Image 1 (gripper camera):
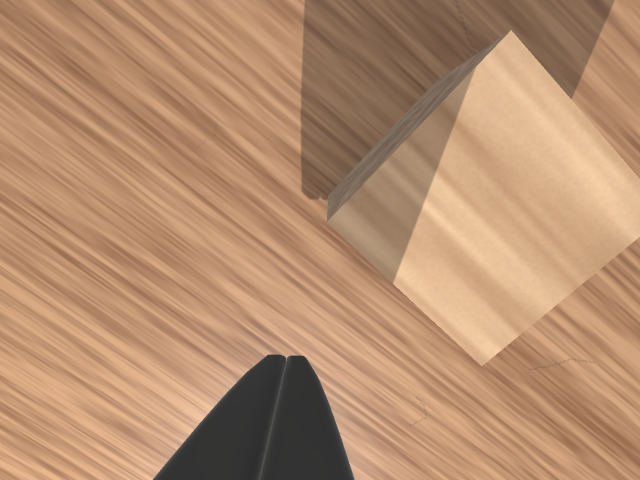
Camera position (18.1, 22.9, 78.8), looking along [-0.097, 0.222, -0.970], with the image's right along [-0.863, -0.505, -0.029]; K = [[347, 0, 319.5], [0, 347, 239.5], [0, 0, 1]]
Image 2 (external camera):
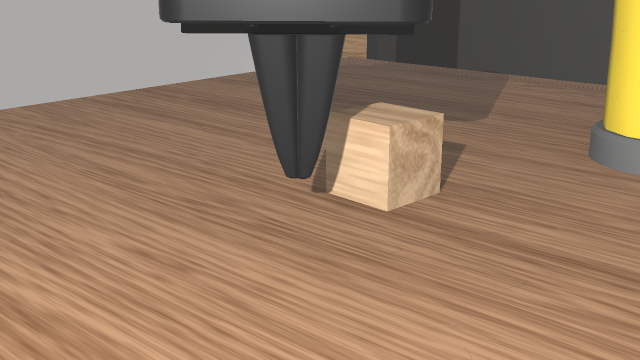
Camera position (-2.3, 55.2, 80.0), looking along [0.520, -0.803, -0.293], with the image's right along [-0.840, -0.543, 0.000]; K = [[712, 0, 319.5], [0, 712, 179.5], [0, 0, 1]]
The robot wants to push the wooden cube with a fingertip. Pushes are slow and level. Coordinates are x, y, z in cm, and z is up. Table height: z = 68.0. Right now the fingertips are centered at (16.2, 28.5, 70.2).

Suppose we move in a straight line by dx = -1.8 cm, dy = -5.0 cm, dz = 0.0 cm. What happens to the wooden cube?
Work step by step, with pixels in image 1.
The push goes from (286, 365) to (444, 248).
In image 1, it goes mostly right.
The center of mass is at (453, 201).
The push's line passes below the center of mass.
Pushing right, below the center of mass, turns it counterclockwise.
Answer: It slides, and turns counterclockwise by about 30° (seen from above).
